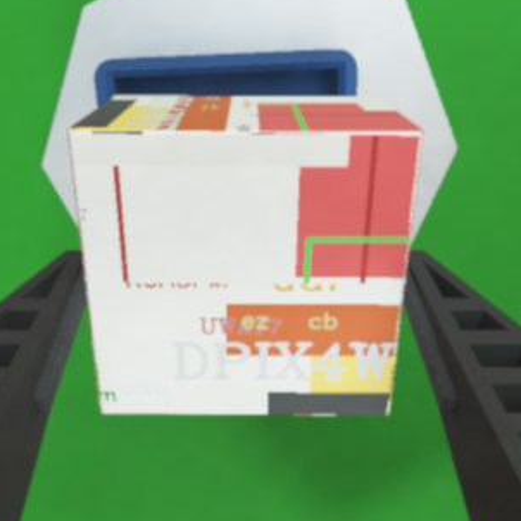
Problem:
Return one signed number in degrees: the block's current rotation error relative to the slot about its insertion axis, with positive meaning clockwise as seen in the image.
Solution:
3

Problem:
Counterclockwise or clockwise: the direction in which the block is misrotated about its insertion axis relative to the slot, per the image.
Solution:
clockwise

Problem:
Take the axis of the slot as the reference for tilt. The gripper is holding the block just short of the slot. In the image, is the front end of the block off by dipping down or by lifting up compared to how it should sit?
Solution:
up

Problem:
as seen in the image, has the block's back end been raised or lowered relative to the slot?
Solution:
it's been lowered.

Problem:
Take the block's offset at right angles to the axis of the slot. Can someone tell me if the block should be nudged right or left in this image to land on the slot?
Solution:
It should be nudged left.

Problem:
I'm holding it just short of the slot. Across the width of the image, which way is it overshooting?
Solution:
To the right.

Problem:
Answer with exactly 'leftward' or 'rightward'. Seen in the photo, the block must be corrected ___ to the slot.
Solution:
leftward
